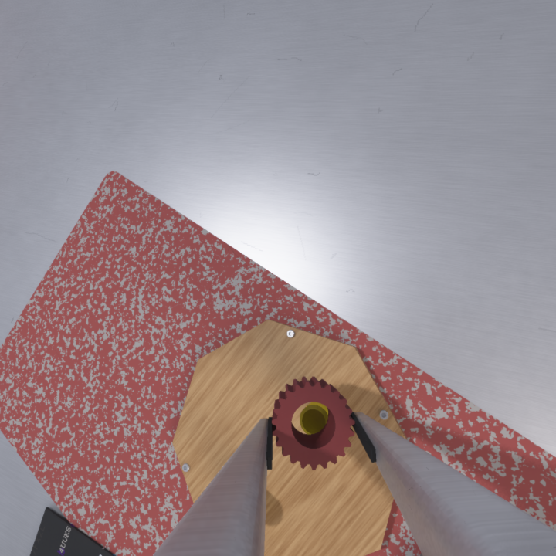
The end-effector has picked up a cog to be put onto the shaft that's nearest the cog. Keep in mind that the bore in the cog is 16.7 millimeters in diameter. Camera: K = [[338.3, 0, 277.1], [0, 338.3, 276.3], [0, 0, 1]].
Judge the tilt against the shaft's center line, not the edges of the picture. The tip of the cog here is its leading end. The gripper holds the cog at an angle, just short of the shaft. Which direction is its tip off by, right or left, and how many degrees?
Left, 17.8 degrees

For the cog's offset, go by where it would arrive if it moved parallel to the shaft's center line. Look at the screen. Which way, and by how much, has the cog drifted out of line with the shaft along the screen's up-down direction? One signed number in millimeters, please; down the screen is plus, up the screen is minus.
-4 mm

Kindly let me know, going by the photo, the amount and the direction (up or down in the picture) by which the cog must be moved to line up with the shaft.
Down, 4 mm

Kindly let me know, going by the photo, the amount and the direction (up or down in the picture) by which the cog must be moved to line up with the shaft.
Down, 4 mm

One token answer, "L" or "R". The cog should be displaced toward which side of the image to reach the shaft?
R
